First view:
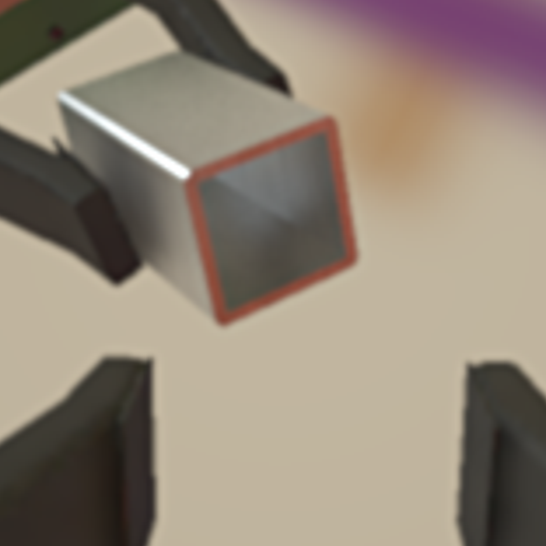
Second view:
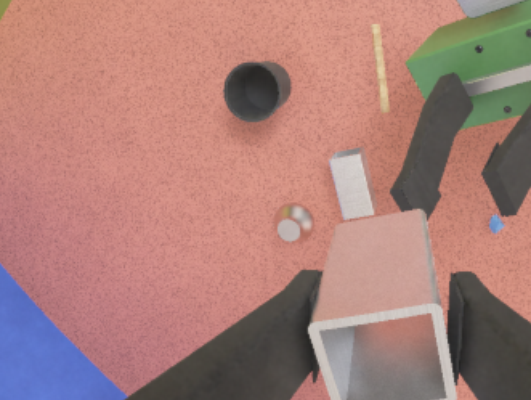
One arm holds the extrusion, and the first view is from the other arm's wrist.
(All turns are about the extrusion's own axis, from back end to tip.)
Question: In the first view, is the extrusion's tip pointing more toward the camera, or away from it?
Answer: toward
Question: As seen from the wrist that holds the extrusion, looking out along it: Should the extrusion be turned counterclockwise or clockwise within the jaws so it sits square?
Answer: clockwise
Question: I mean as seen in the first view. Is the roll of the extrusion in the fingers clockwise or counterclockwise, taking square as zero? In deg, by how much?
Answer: clockwise, 12°
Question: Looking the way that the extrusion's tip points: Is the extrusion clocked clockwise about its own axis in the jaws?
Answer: no
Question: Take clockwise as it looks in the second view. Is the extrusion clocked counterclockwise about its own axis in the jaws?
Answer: yes
